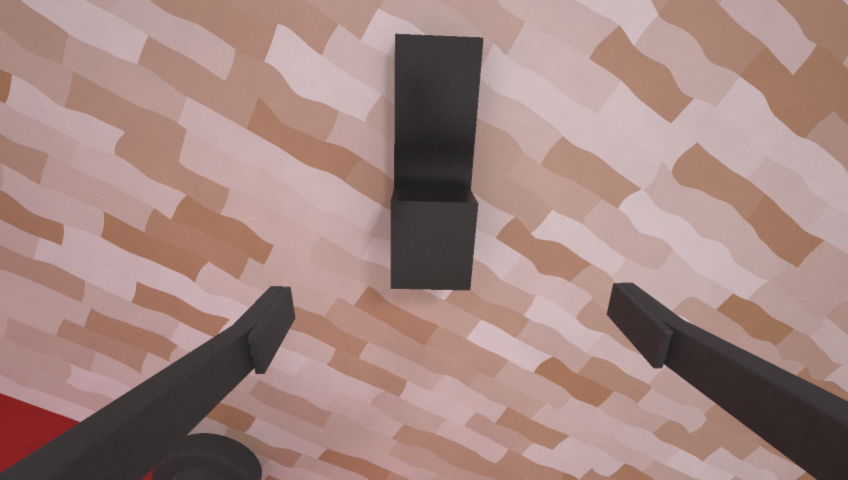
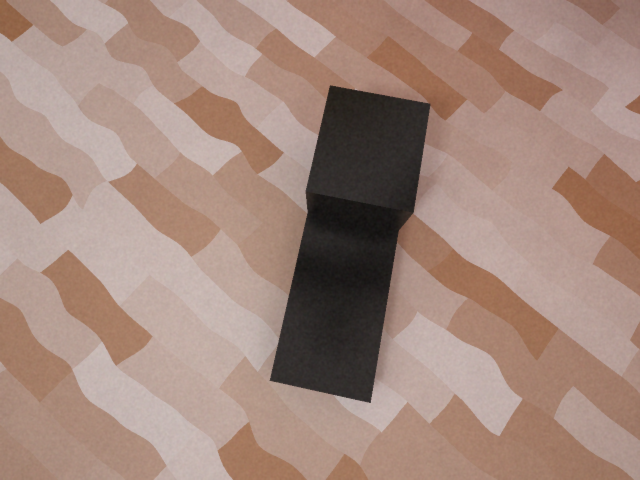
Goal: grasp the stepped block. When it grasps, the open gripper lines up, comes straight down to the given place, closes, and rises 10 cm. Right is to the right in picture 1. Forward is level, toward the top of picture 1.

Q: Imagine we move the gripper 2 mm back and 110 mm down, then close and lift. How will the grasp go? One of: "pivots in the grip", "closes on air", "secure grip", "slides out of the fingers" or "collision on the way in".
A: secure grip
